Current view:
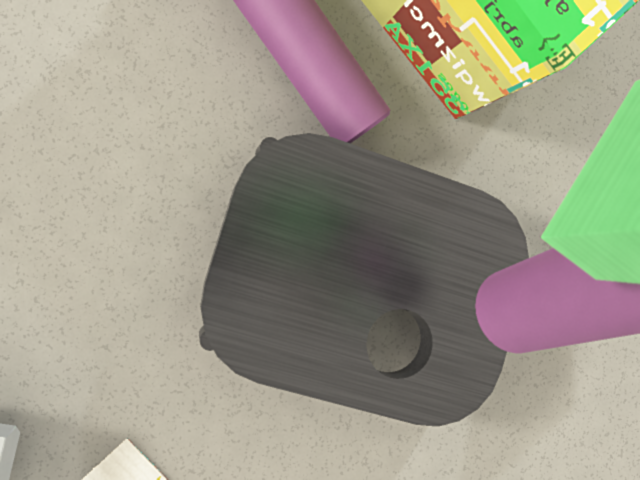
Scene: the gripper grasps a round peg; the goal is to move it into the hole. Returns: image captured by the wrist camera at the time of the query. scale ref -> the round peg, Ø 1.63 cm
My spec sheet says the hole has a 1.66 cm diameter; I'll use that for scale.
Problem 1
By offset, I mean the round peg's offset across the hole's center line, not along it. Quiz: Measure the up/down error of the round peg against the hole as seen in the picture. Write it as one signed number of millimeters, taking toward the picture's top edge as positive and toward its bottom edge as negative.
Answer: +13.9 mm

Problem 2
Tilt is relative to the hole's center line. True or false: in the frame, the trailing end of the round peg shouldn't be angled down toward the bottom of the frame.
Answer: False

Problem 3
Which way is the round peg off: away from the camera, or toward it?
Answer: away

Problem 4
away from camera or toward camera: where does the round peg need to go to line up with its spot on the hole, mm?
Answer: toward camera, 8.4 mm
